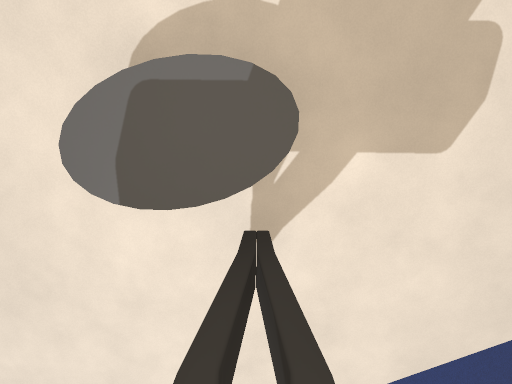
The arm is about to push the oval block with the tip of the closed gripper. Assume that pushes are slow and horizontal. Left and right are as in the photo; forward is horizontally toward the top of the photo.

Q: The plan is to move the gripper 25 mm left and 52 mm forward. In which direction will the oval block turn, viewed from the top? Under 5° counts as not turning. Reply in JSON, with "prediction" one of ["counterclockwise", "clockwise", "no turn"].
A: {"prediction": "no turn"}
